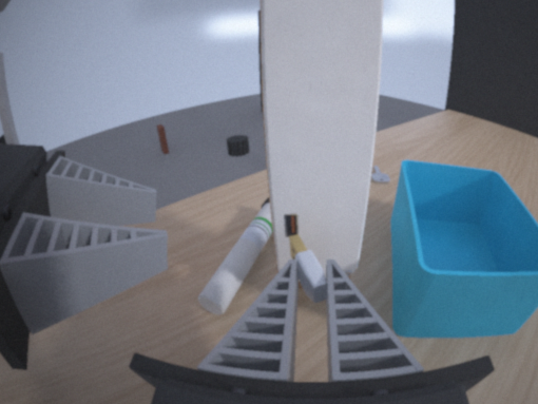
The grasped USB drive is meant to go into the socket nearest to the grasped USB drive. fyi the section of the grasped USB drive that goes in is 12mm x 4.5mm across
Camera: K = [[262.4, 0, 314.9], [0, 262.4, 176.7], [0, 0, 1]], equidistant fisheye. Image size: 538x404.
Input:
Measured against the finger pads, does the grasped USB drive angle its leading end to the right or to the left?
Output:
Left
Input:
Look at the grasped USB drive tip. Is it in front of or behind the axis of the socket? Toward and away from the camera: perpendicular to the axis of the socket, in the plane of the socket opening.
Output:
Behind
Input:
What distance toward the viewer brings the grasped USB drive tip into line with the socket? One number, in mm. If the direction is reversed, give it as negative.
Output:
5.7
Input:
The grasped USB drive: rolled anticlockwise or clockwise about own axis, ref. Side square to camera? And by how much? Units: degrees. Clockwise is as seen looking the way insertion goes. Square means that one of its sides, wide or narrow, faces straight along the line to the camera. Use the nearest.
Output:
17 deg clockwise
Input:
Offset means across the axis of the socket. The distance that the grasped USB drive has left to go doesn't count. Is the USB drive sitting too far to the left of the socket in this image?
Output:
No
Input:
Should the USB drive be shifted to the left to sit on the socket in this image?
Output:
Yes
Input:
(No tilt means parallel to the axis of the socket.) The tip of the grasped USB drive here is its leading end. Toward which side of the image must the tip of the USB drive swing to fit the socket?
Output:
Right
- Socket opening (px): (291,225)
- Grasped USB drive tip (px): (294,245)
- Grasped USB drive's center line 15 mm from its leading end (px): (306,267)
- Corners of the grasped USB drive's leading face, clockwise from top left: (288,236), (298,233), (299,253), (290,255)
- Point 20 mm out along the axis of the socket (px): (292,256)
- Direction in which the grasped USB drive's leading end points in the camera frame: [-0.38, -0.43, 0.82]
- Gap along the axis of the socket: 6.9 mm
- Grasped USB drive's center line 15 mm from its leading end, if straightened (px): (295,269)
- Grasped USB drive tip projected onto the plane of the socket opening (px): (293,235)
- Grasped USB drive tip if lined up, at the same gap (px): (291,235)
